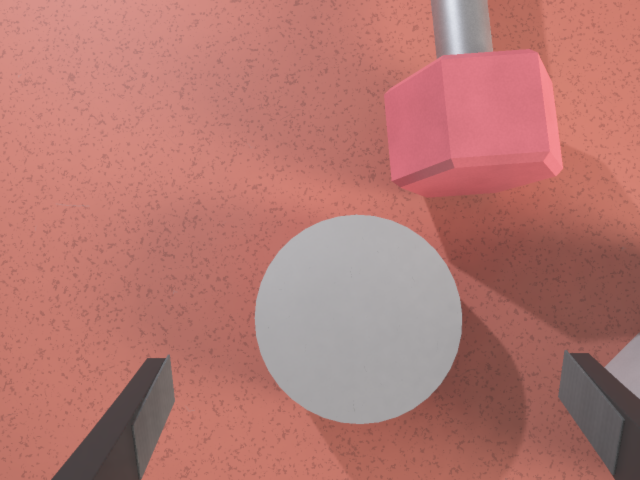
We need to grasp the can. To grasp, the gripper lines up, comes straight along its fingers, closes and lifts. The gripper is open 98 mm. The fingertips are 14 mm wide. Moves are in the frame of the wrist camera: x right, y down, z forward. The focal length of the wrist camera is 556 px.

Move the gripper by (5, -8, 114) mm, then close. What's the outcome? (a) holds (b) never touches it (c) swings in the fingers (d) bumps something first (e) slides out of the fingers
a

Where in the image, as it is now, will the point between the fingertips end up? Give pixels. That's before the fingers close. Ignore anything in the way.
(355, 297)

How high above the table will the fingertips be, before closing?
9 mm

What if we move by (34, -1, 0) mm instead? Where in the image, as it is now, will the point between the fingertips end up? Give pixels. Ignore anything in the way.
(501, 372)

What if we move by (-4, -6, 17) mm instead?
(348, 339)
